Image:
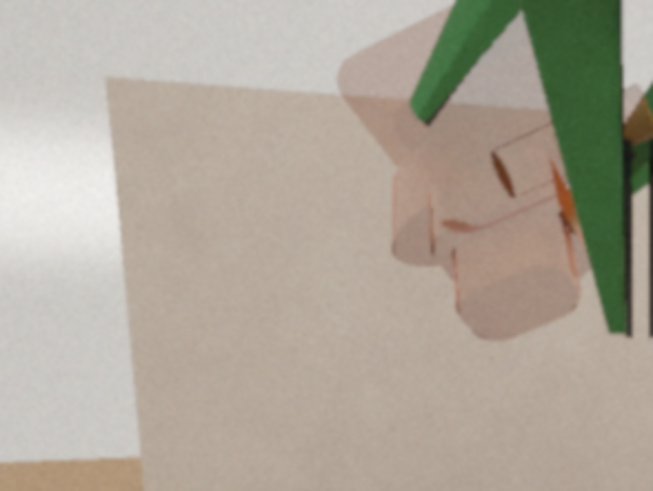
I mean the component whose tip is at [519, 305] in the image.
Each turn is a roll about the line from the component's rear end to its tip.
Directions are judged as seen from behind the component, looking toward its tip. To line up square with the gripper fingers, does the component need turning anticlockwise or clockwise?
clockwise
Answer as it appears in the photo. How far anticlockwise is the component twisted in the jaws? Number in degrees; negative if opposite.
-20
